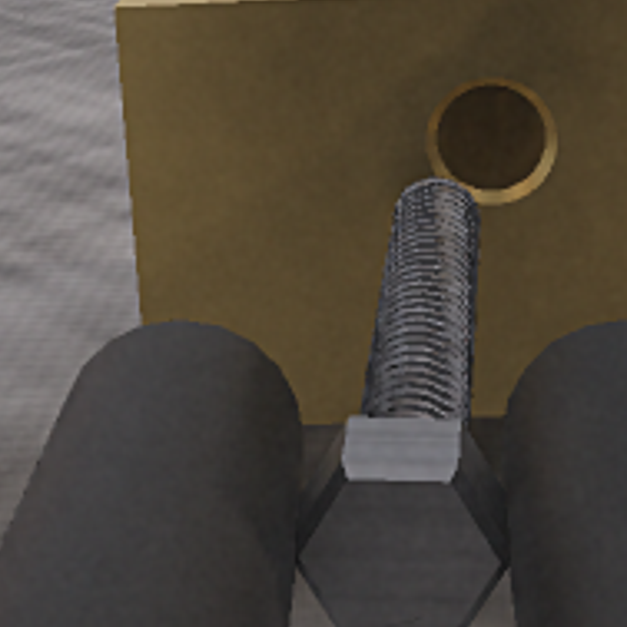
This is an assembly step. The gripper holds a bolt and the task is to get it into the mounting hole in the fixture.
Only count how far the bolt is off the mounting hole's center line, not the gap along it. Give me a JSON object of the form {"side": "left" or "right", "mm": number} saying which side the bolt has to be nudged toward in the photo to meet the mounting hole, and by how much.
{"side": "right", "mm": 3.9}
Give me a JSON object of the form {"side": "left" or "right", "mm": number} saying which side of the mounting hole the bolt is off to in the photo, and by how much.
{"side": "left", "mm": 3.9}
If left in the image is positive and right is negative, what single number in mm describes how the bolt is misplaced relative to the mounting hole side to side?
+3.9 mm
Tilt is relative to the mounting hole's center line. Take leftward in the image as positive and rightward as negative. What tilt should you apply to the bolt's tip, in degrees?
2°
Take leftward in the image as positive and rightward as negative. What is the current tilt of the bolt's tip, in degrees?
-2°
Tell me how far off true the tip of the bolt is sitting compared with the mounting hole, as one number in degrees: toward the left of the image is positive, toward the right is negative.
-2°
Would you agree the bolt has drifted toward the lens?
No
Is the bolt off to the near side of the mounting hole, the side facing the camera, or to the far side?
far
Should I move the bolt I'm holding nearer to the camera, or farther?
I should move it nearer.
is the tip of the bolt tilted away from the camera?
no
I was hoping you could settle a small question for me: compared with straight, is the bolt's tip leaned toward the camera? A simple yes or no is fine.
Yes
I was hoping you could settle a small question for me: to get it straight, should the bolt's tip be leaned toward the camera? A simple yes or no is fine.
No
